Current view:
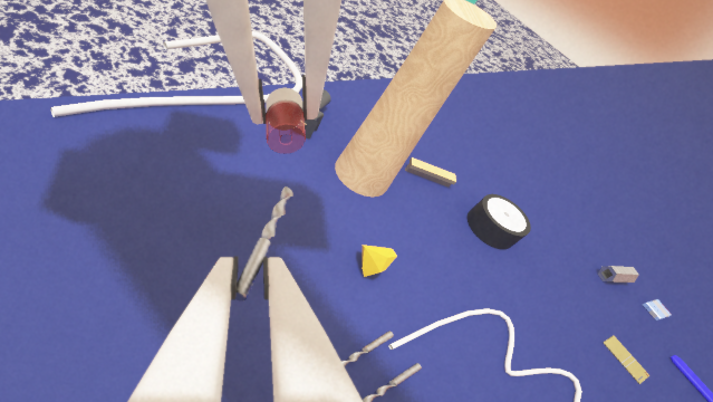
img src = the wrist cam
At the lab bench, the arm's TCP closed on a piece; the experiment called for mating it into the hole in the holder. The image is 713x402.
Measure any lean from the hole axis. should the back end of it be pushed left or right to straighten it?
right
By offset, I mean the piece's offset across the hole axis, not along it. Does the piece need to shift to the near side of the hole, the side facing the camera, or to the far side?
near
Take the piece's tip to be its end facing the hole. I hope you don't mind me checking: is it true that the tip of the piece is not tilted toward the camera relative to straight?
Yes
